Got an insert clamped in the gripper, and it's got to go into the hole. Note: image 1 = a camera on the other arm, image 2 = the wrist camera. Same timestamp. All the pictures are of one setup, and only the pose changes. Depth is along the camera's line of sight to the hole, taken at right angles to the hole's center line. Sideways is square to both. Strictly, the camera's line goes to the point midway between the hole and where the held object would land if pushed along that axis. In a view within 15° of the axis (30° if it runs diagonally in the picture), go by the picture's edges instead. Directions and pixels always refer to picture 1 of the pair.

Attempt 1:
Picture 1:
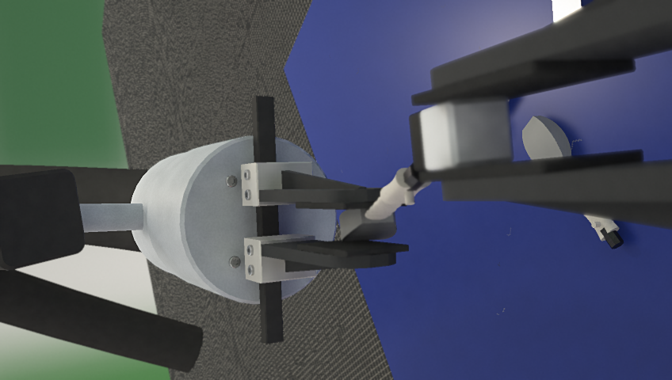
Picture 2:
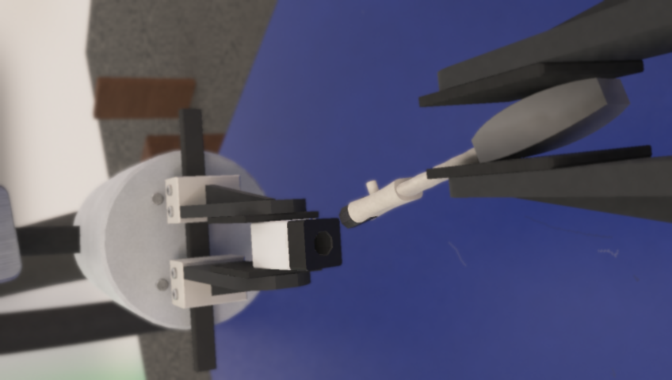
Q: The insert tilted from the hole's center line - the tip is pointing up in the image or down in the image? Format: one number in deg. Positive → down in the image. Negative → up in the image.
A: -16
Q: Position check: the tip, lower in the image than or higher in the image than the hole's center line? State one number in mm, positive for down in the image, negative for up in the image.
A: +6.5
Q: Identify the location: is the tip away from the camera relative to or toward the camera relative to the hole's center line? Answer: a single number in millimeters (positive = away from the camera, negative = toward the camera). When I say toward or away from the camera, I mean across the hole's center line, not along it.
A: -1.5
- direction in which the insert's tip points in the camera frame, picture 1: [0.18, -0.27, -0.95]

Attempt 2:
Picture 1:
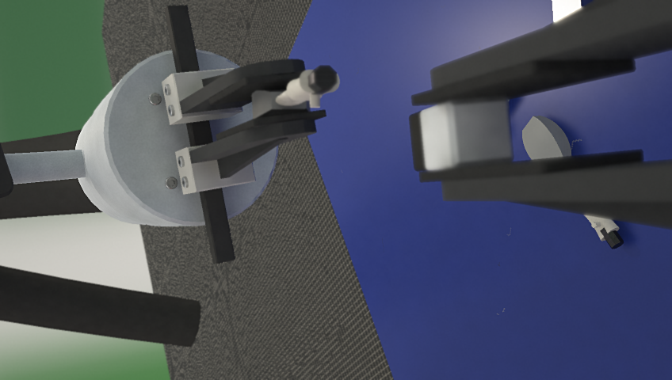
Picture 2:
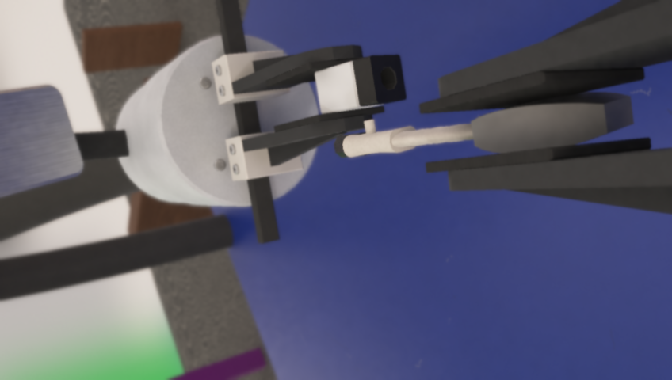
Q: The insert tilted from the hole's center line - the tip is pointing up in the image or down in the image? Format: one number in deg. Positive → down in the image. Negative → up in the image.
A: +2
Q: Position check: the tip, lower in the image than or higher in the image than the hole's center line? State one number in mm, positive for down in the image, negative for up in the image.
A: -23.8
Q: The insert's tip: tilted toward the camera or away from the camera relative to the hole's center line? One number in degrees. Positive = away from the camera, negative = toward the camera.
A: +2
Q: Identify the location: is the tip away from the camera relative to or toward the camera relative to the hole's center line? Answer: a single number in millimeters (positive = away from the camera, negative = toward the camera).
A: -18.1
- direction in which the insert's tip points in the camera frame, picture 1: [0.26, 0.03, -0.97]

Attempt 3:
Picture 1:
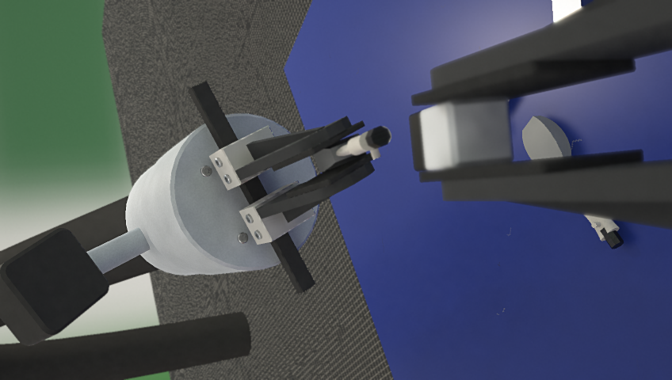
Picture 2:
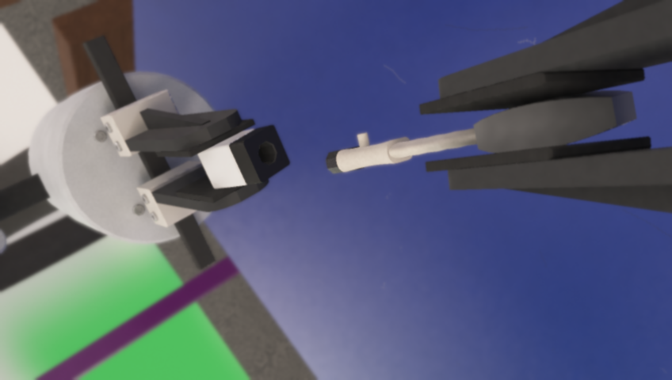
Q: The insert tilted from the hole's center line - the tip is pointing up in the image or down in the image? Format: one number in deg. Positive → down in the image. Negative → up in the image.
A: -1
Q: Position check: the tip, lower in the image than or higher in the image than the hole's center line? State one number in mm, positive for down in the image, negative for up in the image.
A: -4.6
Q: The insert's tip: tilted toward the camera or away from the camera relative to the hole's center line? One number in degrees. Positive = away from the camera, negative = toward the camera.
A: 0
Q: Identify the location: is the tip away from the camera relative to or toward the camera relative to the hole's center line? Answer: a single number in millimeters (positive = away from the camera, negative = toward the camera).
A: -4.7
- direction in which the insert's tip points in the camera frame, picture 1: [0.19, -0.01, -0.98]

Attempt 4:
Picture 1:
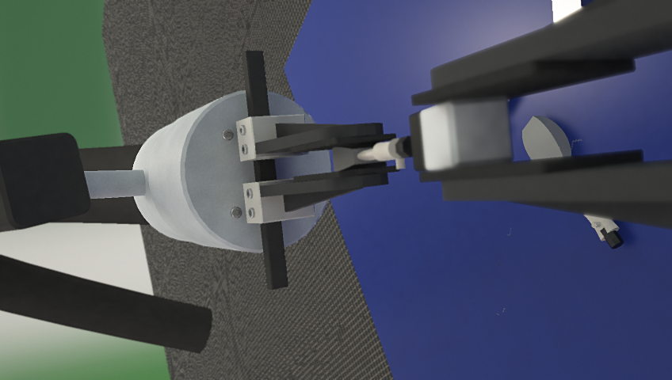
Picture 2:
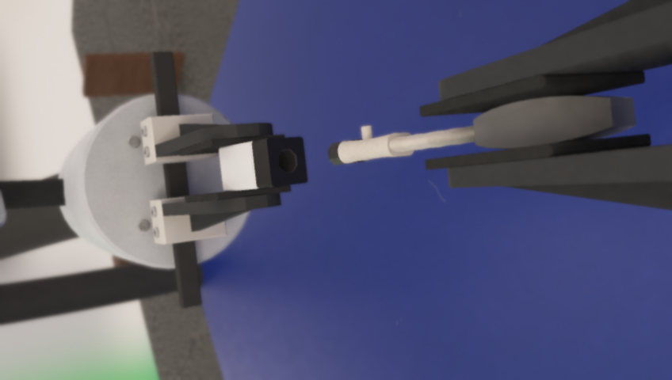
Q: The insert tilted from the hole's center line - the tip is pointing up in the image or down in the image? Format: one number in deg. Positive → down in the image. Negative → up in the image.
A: 0
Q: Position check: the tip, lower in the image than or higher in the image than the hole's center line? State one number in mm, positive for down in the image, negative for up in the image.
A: 0.0
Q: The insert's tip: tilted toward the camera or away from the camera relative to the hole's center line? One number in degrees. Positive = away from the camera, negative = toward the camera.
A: 0
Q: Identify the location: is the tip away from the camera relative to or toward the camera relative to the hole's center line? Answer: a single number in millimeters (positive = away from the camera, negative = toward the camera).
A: 0.0
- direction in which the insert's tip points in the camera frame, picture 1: [0.20, 0.01, -0.98]

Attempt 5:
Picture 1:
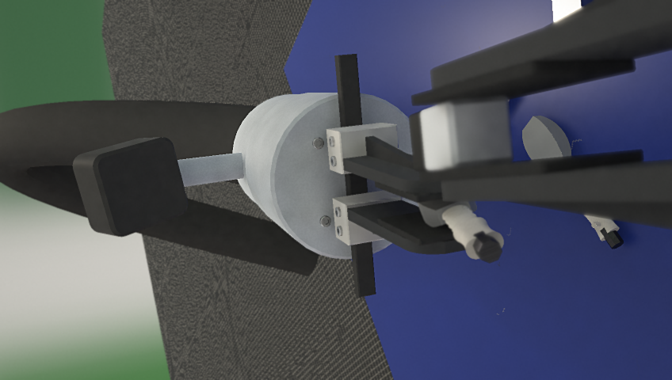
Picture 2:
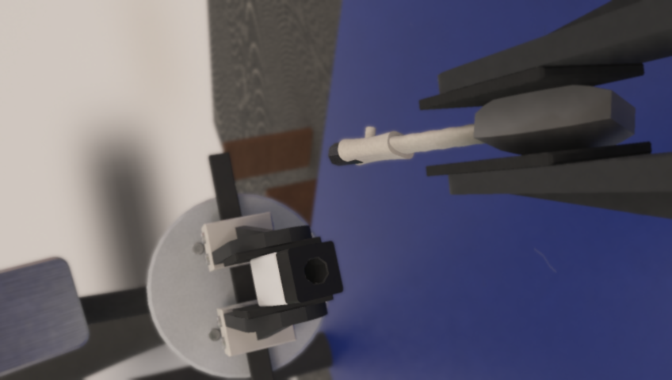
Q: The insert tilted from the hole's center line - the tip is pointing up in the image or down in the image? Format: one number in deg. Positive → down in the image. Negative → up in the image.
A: +11
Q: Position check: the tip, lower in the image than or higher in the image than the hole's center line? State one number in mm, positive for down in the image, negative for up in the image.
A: +26.0
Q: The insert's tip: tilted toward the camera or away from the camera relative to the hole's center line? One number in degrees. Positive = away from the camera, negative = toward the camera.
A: -11
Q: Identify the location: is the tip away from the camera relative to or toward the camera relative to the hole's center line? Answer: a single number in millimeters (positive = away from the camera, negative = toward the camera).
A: +14.9
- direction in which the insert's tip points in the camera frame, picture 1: [0.01, 0.19, -0.98]

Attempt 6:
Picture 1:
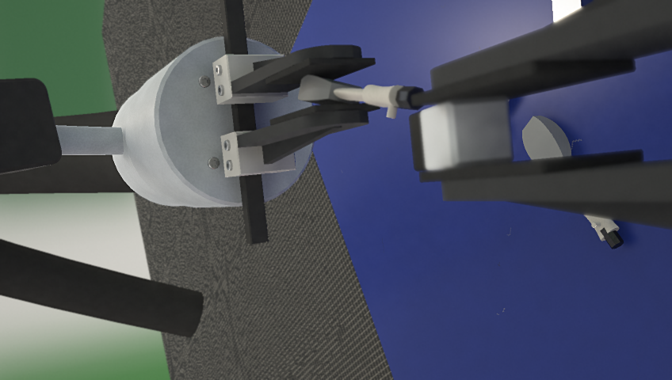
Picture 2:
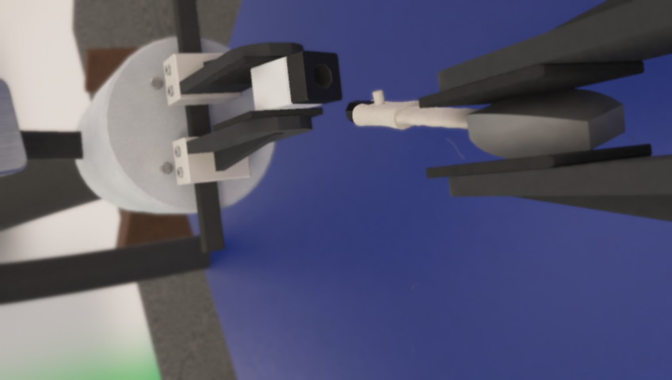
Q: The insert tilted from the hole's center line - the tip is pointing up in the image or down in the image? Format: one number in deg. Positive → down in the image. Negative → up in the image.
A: +12
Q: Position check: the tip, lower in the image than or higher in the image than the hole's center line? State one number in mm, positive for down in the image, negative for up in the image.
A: -11.2
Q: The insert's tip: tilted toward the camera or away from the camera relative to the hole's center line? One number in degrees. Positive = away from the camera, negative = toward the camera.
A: +8
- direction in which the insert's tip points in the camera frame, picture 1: [0.38, 0.17, -0.91]
